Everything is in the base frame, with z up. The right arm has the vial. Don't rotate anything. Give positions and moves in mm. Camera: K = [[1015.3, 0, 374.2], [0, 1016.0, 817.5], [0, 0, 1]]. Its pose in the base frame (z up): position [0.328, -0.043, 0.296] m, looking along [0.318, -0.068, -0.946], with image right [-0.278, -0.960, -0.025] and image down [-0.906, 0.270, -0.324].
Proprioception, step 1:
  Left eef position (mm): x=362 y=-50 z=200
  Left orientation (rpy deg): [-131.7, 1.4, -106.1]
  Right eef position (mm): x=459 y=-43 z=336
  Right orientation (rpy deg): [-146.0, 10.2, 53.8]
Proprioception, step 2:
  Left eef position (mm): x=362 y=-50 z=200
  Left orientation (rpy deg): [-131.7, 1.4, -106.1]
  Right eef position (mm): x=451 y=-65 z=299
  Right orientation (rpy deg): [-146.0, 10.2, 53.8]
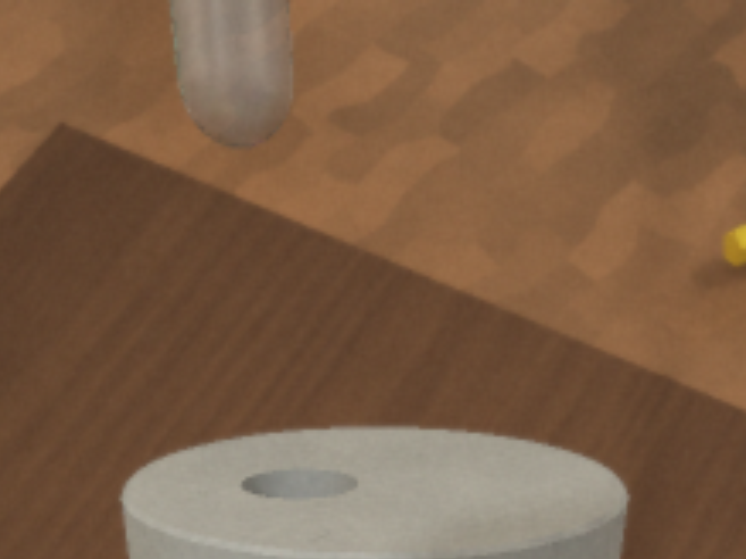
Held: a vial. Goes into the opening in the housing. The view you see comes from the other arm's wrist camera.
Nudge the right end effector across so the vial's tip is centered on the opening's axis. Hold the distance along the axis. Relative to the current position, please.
x=0 y=-3 z=-1

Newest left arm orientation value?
[-131.7, 1.4, -106.1]
